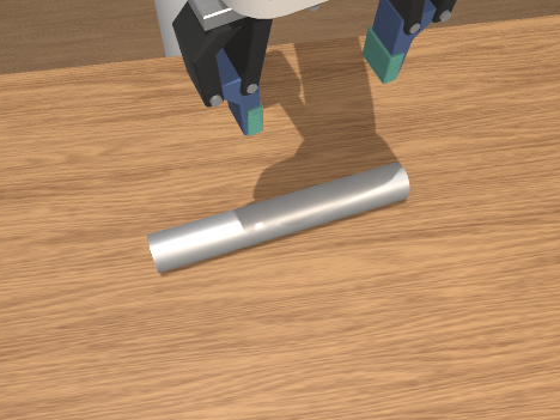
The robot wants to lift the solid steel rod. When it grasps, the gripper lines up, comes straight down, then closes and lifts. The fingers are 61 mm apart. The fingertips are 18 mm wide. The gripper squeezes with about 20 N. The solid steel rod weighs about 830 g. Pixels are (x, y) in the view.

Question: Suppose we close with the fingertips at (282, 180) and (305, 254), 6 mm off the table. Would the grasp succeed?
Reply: Yes.
